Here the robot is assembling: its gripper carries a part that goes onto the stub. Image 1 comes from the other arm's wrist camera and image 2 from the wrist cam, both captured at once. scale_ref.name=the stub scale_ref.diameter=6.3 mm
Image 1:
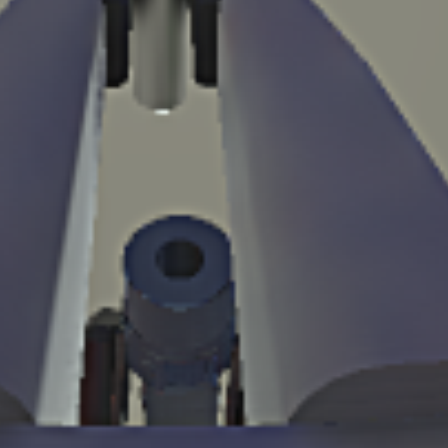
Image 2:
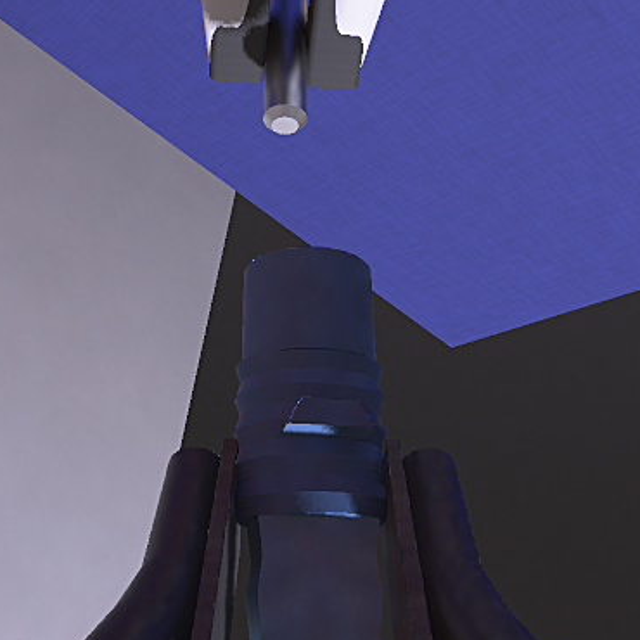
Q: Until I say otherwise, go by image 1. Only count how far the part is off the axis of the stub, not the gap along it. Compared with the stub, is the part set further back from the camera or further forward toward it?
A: Further forward

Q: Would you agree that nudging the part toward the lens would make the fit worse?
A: Yes

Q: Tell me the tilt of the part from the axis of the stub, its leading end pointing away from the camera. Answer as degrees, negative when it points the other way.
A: -7

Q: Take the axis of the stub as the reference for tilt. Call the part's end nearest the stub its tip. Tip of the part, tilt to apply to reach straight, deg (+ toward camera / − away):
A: -7°

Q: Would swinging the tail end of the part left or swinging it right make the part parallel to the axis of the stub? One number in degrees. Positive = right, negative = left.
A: -1
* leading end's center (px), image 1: (179, 259)
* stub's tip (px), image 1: (160, 101)
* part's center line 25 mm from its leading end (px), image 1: (179, 345)
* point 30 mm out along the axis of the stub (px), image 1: (158, 261)
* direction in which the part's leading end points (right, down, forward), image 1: [-0.02, -0.75, -0.66]
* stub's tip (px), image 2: (285, 125)
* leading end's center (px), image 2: (307, 272)
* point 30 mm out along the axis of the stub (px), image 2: (282, 312)
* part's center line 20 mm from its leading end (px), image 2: (310, 440)
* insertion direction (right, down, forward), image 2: [0.00, -0.78, 0.63]
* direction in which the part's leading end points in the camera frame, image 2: [-0.01, -0.85, 0.52]
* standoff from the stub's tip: 26.0 mm
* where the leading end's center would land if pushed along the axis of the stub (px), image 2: (306, 113)
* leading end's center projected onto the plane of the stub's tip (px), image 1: (183, 117)

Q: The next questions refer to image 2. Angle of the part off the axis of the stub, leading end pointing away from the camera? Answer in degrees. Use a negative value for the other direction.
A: -7
